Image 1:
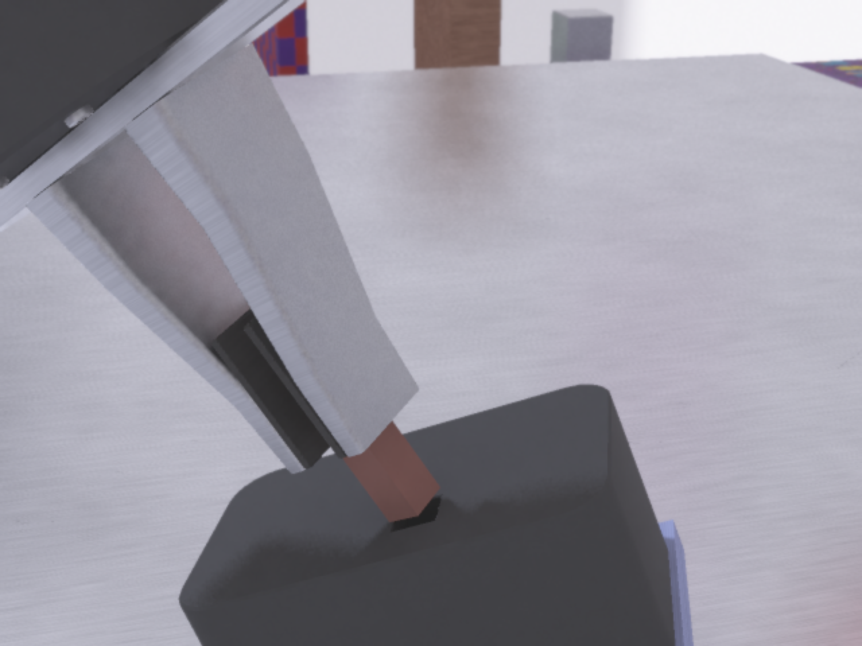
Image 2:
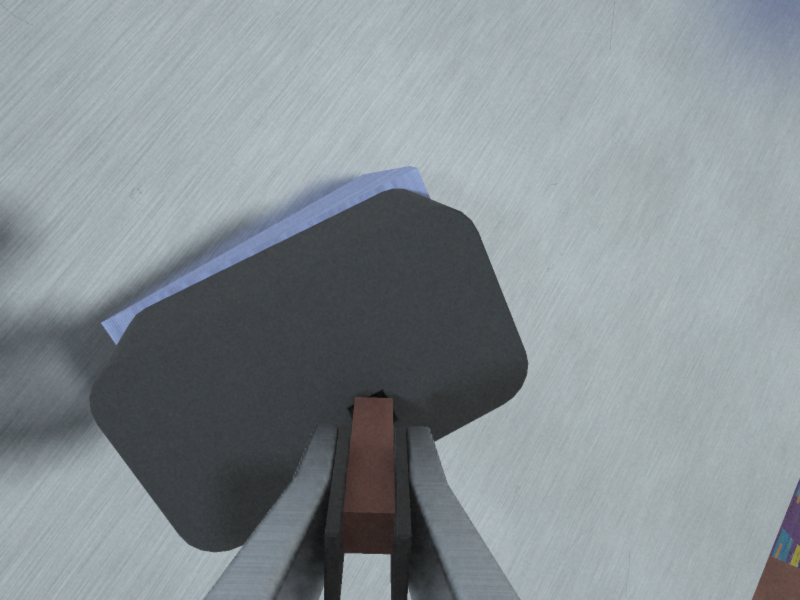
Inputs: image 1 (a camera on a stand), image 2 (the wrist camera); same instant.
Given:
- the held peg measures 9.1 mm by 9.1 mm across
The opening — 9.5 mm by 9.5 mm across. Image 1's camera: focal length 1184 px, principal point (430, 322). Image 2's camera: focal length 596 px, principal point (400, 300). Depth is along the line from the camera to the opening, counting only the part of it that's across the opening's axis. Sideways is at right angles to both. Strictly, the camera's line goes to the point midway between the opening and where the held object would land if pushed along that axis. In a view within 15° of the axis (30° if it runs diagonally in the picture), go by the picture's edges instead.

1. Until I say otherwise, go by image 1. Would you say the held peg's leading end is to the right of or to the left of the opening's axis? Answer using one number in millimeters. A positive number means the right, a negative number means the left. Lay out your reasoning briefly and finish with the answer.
Leading end at (415, 504), opening at (416, 513)
Gap along the axis ≈ 1.4 mm
Pushed straight in, it lands at (417, 510)
Its miss has a component of 1.9 px to the right
Scale that way ≈ 4.84 px/mm
Offset = 1.9 / 4.84 = 0.4 mm
=> +0.4

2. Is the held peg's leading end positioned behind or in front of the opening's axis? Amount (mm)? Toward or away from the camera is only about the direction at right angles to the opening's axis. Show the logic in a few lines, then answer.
Image 1: leading end at (415, 504), opening at (416, 513)
Image 2: leading end at (373, 414), opening at (373, 414)
Let g be the gap along the axis, d the offset away from image 1's camera, and s the offset to the right in image 1
s ≈ 0.4 mm
In image 1 it looks 1.7 mm out along the axis: 0.89 g + 0.45 d = 1.7
In image 2 it looks -0.1 mm out along the axis: 0.49 g - 0.79 d - 0.36 s = -0.1
Solving: g = 1.5 mm, d = 0.9 mm
=> Behind, 0.9 mm

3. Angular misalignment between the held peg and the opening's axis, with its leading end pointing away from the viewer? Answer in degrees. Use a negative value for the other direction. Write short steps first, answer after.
If it were straight, the held peg would be seen about 64° from end-on
It's seen about 70° from end-on
Its tail end leans 70 - 64 = 6° away from the viewer, so its leading end points toward the viewer
=> -6

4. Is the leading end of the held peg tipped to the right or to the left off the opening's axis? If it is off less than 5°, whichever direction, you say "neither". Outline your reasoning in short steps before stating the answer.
Leading end at (415, 504)
10 mm back along its center line: (387, 467)
If it were straight, that would be at (396, 464)
The difference has a component of 9.6 px to the left
At about 4.89 px/mm, that's 9.6 / 4.89 = 2.0 mm
Its tail end leans asin(2.0 / 10) = 12° that way, so its leading end points to the right
=> Right

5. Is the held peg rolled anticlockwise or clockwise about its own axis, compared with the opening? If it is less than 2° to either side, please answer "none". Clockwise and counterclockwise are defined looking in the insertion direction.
Clockwise
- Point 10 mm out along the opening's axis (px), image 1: (398, 472)
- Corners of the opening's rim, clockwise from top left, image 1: (399, 506), (440, 495), (434, 519), (391, 531)
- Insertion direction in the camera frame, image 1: [0.36, 0.87, 0.32]
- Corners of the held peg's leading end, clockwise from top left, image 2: (355, 396), (392, 398), (391, 430), (354, 429)
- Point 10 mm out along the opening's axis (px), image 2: (381, 434)
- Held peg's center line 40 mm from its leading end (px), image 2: (368, 528)
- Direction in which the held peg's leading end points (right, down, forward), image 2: [-0.02, -0.34, 0.94]
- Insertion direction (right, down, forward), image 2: [-0.24, -0.27, 0.93]
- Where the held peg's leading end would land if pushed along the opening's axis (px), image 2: (372, 411)

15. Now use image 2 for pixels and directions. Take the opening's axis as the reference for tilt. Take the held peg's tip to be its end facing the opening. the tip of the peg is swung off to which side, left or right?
right

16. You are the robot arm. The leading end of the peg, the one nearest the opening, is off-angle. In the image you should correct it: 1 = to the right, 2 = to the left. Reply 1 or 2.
2
